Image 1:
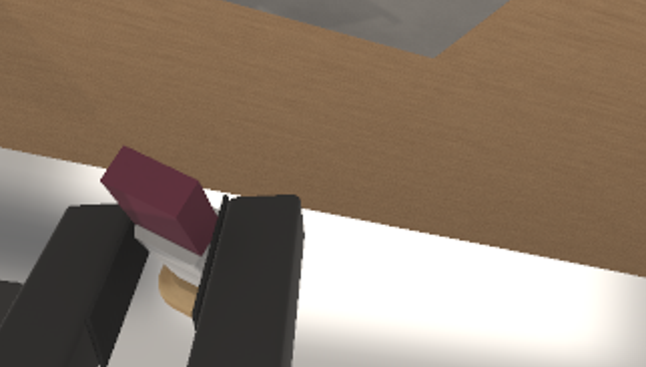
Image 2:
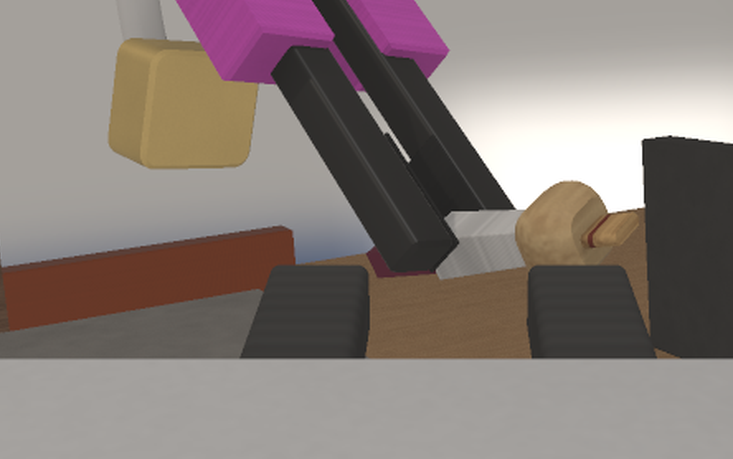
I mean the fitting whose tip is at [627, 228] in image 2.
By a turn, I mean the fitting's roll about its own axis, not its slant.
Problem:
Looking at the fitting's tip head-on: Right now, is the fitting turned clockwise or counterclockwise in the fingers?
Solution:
Counterclockwise

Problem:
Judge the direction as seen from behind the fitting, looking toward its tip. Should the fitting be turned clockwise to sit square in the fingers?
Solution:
No

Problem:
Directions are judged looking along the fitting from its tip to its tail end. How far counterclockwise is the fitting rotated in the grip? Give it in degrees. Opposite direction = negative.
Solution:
29
